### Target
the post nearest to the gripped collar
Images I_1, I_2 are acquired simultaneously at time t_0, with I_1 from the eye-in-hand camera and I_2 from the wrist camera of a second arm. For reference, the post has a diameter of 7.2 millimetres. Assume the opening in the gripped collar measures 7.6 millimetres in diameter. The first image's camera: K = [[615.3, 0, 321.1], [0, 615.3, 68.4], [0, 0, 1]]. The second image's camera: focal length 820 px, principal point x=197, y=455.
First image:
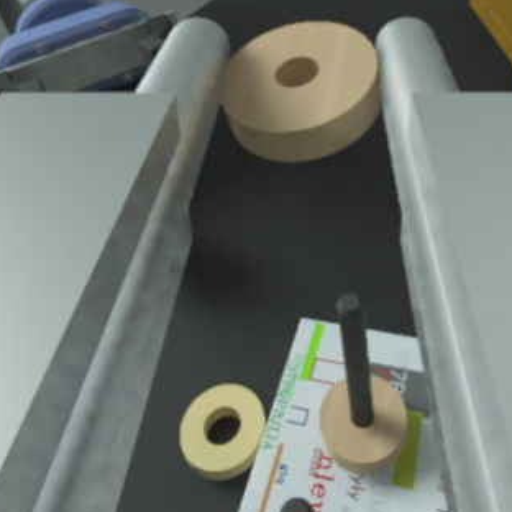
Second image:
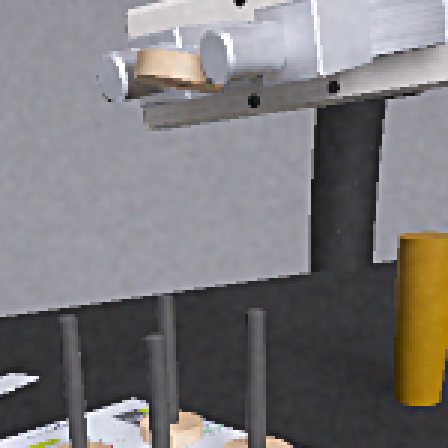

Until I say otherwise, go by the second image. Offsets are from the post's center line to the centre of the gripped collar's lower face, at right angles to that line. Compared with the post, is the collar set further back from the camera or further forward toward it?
Further back
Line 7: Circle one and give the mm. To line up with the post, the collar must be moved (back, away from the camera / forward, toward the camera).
Forward, toward the camera, 11.0 mm
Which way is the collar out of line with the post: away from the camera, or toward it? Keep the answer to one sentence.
It is out of line away from the camera.
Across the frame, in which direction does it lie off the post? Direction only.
right
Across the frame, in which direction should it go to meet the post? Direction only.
left
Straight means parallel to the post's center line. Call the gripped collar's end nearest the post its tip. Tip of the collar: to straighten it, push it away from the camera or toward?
Away
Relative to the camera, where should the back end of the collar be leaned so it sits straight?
Toward the camera
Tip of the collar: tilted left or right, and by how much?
Left by 10°
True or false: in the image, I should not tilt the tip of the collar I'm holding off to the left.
True
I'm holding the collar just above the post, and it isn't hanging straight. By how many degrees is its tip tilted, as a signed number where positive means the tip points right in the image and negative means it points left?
-10°
